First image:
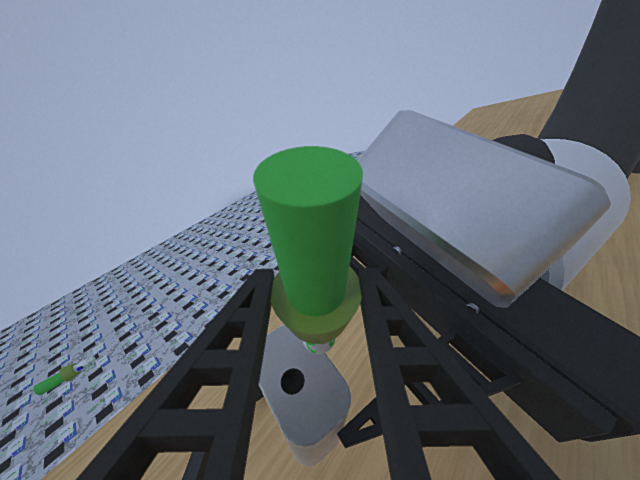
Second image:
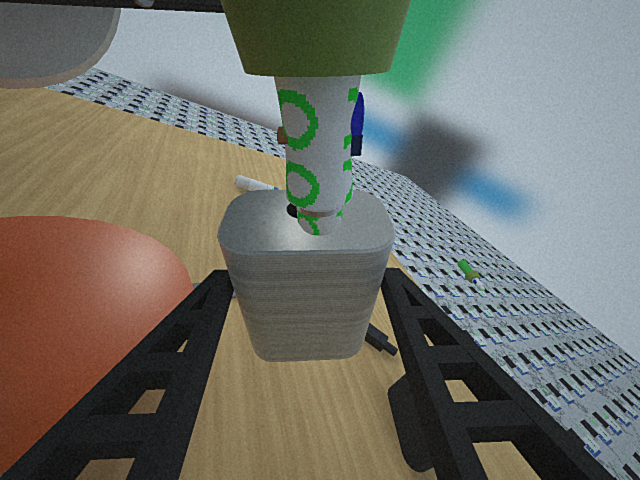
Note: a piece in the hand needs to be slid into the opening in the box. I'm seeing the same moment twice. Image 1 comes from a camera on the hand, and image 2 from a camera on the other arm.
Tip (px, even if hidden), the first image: (319, 343)
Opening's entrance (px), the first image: (292, 381)
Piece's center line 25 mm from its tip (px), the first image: (316, 300)
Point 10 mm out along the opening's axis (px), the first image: (289, 367)
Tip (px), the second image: (319, 224)
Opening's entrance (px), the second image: (303, 208)
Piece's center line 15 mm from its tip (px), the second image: (318, 115)
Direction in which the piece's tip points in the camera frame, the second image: [0.01, 0.79, 0.61]
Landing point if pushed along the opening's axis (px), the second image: (319, 247)
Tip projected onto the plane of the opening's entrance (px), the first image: (319, 350)

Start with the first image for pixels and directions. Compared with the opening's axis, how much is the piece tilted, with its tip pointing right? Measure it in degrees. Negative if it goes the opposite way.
2

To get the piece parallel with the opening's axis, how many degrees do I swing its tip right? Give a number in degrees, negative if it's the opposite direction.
-2

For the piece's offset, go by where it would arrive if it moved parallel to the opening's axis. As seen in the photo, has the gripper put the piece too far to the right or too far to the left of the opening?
It has put it too far to the right.

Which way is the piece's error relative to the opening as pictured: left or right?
Right

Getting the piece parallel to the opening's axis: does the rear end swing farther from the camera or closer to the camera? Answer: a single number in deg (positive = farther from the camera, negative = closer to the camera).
4

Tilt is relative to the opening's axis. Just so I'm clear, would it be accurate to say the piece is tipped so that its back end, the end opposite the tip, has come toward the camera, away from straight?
Yes

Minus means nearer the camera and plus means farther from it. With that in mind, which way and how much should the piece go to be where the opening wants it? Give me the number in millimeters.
-7 mm

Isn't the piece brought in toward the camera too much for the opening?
No
